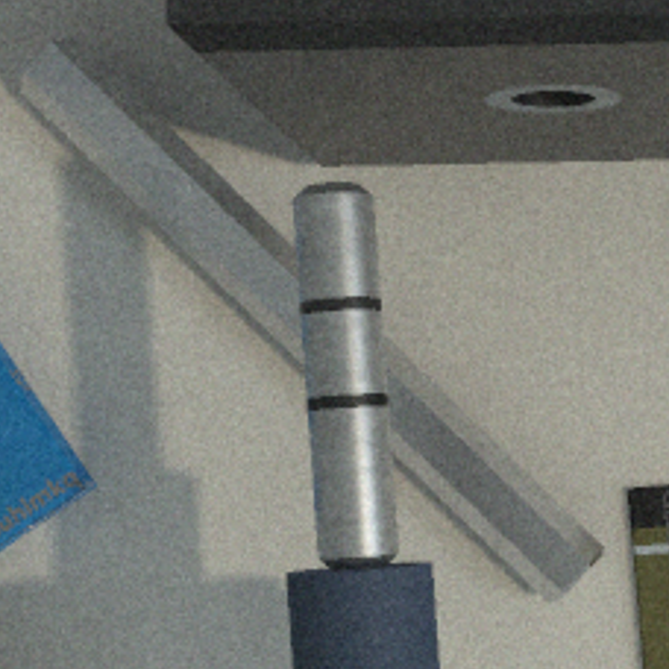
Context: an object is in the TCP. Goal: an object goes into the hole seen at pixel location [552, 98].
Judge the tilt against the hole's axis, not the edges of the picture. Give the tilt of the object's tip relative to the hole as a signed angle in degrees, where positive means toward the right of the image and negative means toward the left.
-3°

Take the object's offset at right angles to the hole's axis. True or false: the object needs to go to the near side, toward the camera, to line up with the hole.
False

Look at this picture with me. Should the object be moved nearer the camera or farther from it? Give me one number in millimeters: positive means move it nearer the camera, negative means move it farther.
-2.7 mm

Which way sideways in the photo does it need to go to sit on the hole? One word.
right

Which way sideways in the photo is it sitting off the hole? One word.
left
